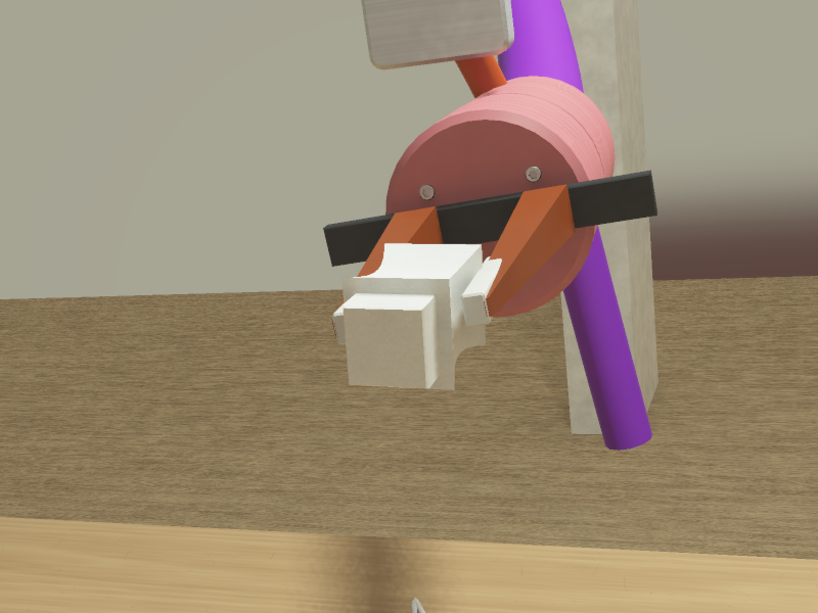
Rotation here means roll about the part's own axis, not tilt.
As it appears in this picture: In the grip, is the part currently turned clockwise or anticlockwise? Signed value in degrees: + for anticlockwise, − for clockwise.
-9
